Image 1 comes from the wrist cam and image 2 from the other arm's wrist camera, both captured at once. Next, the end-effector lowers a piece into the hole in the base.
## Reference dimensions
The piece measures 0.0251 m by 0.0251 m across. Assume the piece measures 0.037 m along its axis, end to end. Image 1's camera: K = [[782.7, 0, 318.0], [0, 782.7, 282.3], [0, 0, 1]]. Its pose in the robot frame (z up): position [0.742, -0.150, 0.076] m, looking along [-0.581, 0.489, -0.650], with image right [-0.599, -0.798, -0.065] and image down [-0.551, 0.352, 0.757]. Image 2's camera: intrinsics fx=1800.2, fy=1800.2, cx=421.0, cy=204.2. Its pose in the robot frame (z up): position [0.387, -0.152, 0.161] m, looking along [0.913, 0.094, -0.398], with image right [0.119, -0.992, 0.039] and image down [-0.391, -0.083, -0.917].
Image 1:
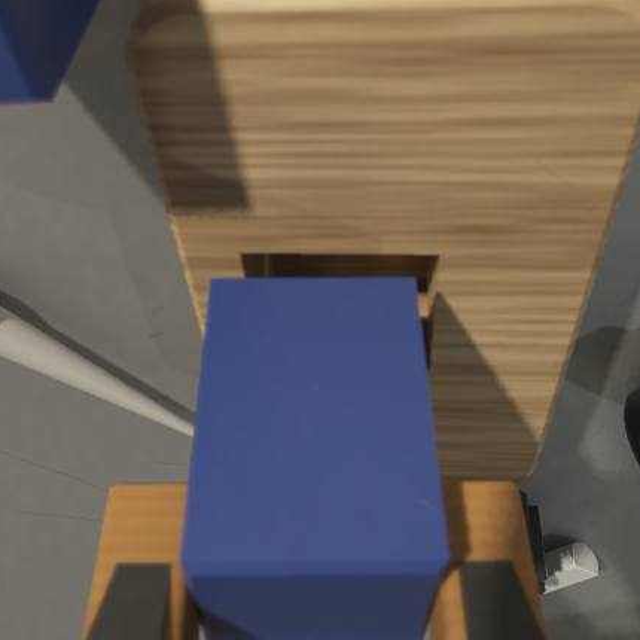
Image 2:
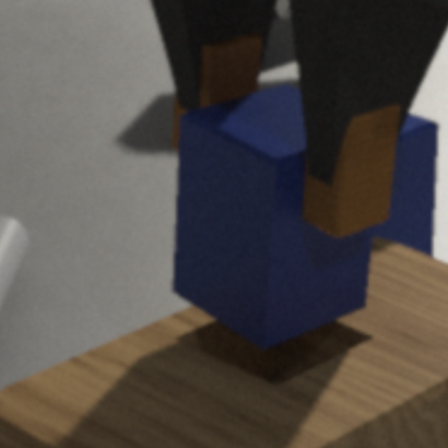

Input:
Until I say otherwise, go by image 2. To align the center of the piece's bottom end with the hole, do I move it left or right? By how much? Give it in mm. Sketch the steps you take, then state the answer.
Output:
Leading end at (269, 303), hole at (275, 337)
Gap along the axis ≈ 4.9 mm
Pushed straight in, it lands at (268, 327)
Its miss has a component of 6.3 px left
Scale that way ≈ 5.47 px/mm
Offset = 6.3 / 5.47 = 1.2 mm
Final answer: right, 1.2 mm
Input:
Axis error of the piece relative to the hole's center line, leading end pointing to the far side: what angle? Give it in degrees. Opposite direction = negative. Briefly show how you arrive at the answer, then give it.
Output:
If it were straight, the piece would be seen about 63° from end-on
It's seen about 61° from end-on
Its back end leans 63 - 61 = 2° to the near side, so its leading end points to the far side
Final answer: 2
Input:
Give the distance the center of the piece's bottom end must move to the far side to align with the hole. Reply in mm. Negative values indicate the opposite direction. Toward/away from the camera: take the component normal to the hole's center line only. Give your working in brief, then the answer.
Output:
Image 2: leading end at (269, 303), hole at (275, 337)
Image 1: leading end at (313, 334), hole at (342, 315)
Let g be the gap along the axis, d the offset away from image 2's camera, and s the offset to the right in image 2
s ≈ -1.2 mm
In image 2 it looks 6.2 mm out along the axis: 0.88 g + 0.47 d = 6.2
In image 1 it looks 2.7 mm out along the axis: 0.79 g - 0.41 d - 0.47 s = 2.7
Solving: g = 4.8 mm, d = 4.1 mm
Final answer: -4.1
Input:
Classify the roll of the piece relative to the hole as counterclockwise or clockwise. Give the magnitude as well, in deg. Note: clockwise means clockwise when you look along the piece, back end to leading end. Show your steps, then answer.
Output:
Across its leading end, its midline runs from (220, 322) to (315, 285)
Matched to the hole, that would run from (223, 324) to (312, 284)
So it's rolled about 4° clockwise
Final answer: clockwise, 4°
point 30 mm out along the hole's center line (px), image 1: (330, 518)
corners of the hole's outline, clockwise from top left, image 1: (239, 252), (439, 254), (430, 369), (262, 366)
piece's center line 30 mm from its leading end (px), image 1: (314, 551)
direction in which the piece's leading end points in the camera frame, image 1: [-0.01, -0.75, 0.66]
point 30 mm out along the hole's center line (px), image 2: (276, 186)
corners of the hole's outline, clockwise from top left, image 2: (174, 338), (274, 293), (374, 337), (276, 386)
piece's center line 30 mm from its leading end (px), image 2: (279, 155)
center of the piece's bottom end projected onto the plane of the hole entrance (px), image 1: (315, 306)
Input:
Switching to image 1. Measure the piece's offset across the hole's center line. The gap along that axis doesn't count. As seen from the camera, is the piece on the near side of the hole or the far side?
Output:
near
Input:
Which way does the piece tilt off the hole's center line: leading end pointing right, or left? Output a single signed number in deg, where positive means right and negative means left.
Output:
-4
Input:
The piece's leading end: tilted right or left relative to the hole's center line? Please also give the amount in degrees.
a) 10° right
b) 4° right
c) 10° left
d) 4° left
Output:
d
